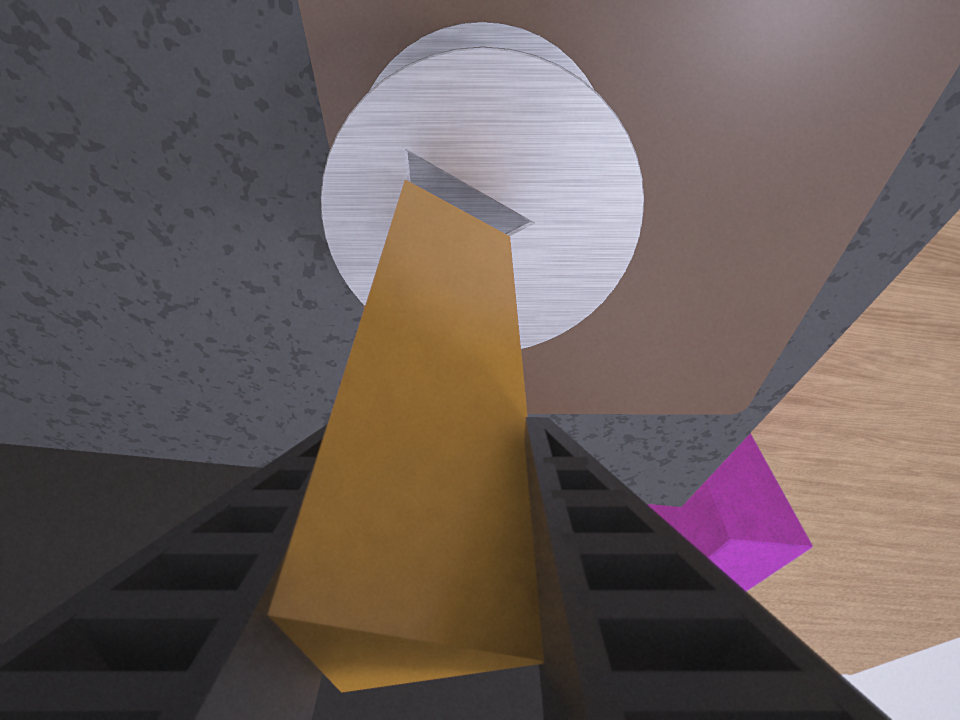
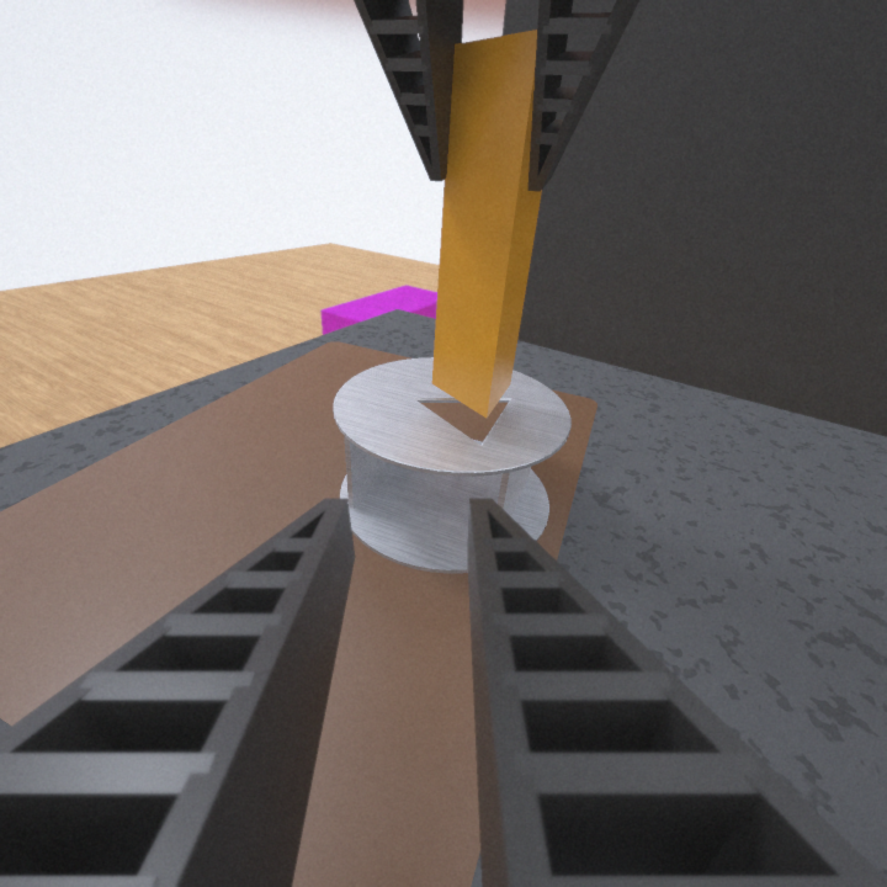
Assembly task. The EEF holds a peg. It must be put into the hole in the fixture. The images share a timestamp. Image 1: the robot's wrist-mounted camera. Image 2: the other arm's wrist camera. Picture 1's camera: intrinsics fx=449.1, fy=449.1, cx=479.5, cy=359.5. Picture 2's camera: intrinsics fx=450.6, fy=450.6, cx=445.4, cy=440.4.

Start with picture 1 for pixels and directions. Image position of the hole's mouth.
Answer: (453, 222)
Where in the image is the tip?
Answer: (444, 236)
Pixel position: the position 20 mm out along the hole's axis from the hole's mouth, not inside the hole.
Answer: (450, 249)
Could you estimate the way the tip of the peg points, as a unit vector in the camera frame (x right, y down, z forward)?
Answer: [0.00, -0.69, 0.73]
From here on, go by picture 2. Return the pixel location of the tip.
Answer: (476, 394)
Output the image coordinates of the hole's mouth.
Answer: (469, 412)
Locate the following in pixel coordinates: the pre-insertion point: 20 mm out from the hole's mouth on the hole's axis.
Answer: (473, 375)
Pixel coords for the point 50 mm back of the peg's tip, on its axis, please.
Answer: (488, 288)
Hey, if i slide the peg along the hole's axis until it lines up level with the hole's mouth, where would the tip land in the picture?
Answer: (474, 413)
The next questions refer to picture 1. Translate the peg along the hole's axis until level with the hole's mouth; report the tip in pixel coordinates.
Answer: (446, 223)
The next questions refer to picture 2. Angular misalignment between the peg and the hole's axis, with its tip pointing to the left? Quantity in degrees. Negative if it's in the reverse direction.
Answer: 0
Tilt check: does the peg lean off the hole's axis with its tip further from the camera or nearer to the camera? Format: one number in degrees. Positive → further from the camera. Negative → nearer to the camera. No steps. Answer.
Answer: 0
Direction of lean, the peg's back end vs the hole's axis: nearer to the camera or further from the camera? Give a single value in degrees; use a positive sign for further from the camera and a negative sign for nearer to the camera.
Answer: 0
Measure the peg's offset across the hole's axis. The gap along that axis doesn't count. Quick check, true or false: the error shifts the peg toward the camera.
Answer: True
